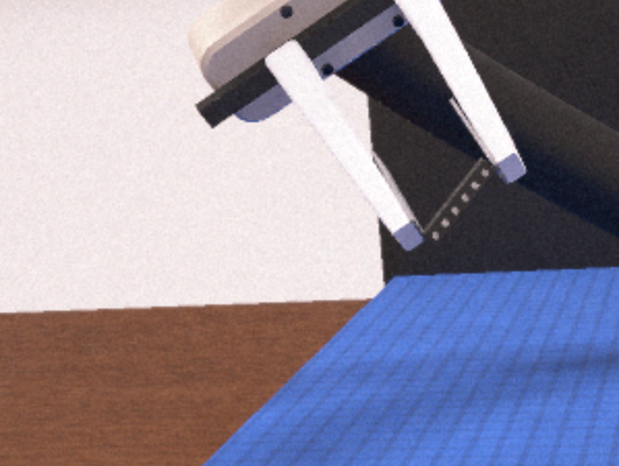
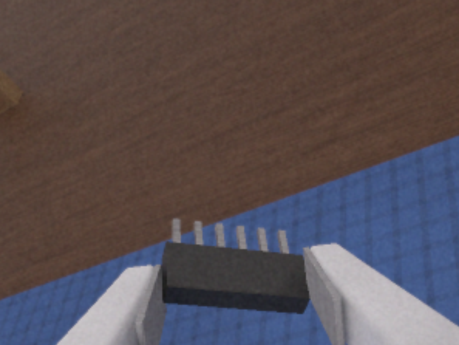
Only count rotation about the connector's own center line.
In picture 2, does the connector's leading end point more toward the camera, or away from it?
Away
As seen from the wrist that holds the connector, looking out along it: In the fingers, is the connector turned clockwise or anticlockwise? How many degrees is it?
Clockwise, 18 degrees
